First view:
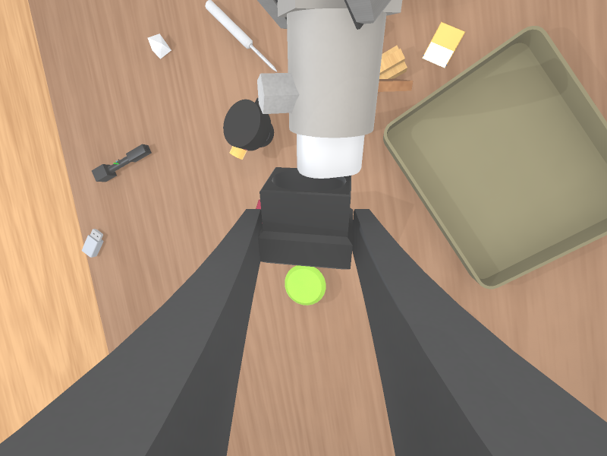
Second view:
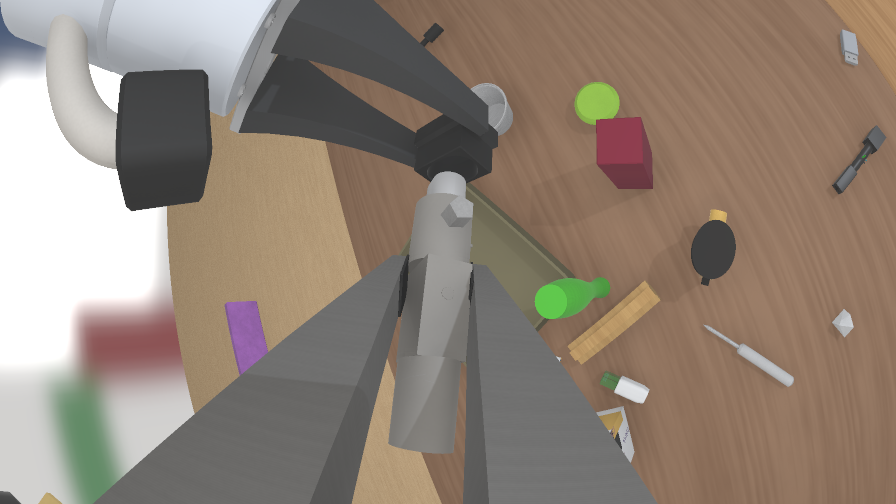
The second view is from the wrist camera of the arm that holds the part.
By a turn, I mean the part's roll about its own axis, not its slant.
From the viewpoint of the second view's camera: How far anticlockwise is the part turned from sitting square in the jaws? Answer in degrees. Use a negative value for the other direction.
-20
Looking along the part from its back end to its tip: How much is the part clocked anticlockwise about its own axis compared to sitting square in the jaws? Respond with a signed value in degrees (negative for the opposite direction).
-20
